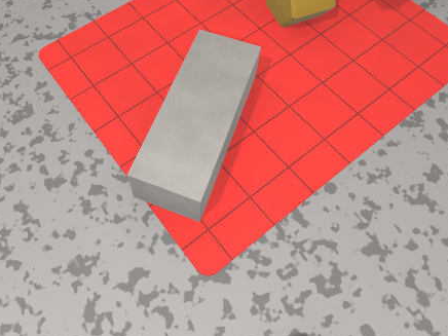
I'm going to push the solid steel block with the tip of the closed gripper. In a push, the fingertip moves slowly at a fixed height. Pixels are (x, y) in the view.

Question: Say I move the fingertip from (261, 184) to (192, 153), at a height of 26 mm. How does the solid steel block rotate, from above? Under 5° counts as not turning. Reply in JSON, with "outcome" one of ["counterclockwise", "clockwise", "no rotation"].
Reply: {"outcome": "clockwise"}
